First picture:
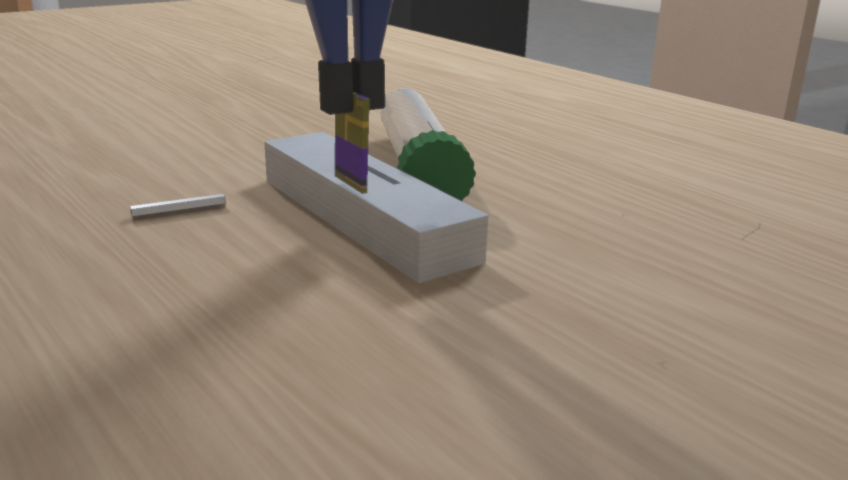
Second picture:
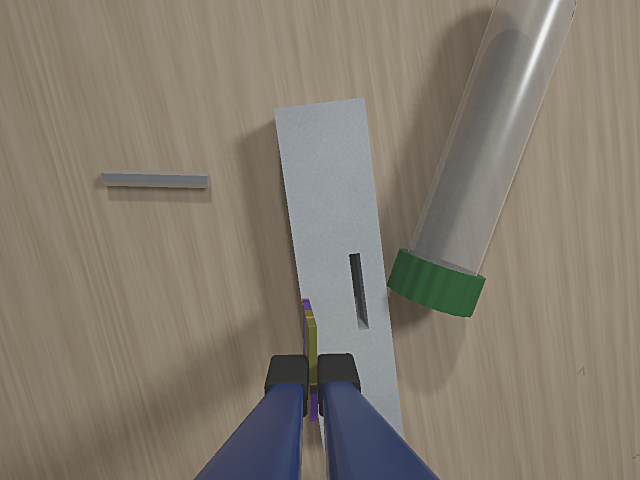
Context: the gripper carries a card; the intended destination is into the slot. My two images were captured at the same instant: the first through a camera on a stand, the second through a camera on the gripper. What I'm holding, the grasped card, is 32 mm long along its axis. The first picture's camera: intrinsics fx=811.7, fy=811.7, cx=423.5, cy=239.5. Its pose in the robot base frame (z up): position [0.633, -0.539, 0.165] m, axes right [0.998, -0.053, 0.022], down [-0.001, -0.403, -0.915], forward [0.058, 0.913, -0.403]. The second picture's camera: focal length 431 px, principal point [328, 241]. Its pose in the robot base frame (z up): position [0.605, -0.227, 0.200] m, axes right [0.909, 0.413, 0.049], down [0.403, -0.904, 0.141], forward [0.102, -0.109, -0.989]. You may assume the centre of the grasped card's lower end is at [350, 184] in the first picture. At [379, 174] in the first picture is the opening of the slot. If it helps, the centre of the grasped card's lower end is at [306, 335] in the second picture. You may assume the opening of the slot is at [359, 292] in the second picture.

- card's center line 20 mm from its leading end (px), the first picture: [351, 127]
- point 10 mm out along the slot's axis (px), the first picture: [379, 148]
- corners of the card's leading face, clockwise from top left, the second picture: [302, 298], [308, 298], [310, 372], [303, 372]
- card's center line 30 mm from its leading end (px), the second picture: [312, 371]
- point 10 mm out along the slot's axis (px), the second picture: [363, 300]
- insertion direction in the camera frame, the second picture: [-0.05, -0.14, 0.99]
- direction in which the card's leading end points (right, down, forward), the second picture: [-0.11, -0.08, 0.99]
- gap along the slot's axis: 2.7 mm
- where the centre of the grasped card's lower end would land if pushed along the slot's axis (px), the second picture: [306, 332]
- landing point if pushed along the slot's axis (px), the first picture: [350, 191]
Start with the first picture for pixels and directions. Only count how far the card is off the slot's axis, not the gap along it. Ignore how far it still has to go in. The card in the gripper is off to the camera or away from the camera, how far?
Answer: To the camera, 19.0 mm.
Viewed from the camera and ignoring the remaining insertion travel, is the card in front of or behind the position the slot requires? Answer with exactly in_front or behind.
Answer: in_front
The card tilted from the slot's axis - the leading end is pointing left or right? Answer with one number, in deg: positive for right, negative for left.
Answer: -2
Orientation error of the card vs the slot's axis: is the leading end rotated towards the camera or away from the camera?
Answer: towards
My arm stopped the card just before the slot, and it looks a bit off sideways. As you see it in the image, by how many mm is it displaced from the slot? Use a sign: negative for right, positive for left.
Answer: +10.4 mm
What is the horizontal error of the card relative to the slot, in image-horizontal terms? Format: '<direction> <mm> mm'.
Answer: left 10.4 mm
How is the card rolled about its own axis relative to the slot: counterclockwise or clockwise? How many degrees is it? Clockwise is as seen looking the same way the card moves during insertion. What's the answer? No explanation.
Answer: clockwise, 7°
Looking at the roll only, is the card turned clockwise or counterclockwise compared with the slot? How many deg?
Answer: clockwise, 7°
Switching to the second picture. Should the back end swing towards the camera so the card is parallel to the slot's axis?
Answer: no
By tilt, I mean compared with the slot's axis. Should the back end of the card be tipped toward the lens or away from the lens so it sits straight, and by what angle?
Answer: Away from the lens, 3°
